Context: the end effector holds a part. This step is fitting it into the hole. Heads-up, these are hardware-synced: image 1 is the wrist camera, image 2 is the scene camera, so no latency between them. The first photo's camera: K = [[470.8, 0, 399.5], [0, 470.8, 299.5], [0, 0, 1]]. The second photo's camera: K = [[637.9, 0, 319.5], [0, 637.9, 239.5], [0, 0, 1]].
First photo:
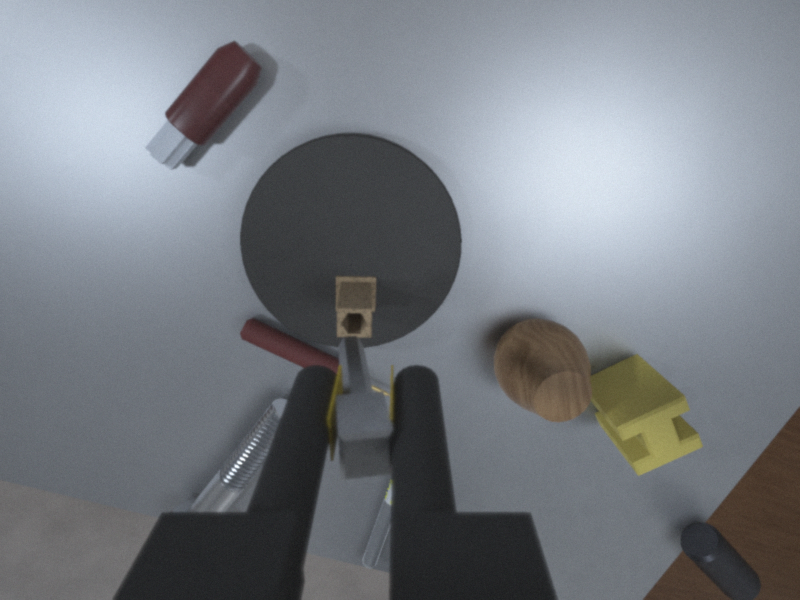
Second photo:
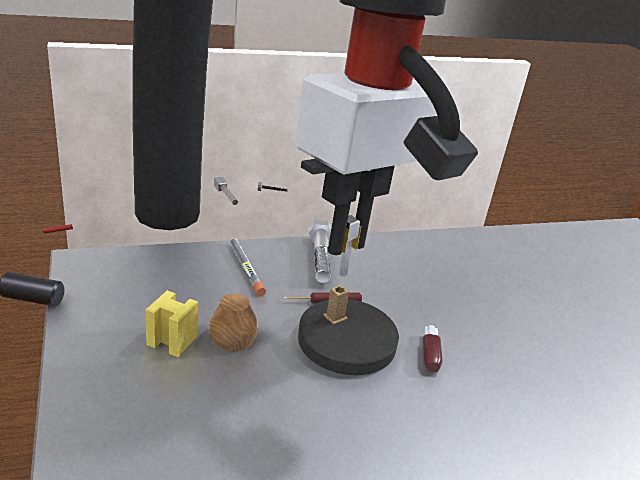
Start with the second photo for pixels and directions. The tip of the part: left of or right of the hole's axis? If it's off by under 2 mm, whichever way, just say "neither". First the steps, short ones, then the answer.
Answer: Leading end at [343, 273], hole at [339, 290]
Gap along the axis ≈ 17.6 mm
Pushed straight in, it lands at [340, 289]
Its miss has a component of 0.4 px right
Scale that way ≈ 1.11 px/mm
Offset = 0.4 / 1.11 = 0.4 mm
Answer: neither
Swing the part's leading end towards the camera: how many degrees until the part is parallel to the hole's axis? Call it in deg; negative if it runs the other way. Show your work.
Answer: Leading end at [343, 273]
50 mm back along its center line: [349, 228]
If it were straight, that would be at [351, 225]
The difference has a component of 3.0 px closer to the camera
At about 0.59 px/mm, that's 3.0 / 0.59 = 5.1 mm
Its tail end leans asin(5.1 / 50) = 6° that way, so its leading end points farther from the camera
Answer: 6
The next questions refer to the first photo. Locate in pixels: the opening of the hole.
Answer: [354, 323]
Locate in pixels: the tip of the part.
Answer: [350, 346]
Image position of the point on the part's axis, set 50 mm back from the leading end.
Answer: [363, 433]
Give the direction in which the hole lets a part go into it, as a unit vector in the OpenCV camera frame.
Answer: [-0.07, -0.36, 0.93]
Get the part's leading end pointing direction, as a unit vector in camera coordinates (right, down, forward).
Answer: [-0.16, -0.31, 0.94]
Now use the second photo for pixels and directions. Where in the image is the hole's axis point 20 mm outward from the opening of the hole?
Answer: [343, 271]
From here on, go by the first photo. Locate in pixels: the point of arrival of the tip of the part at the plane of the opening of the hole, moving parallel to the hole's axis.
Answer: [352, 324]
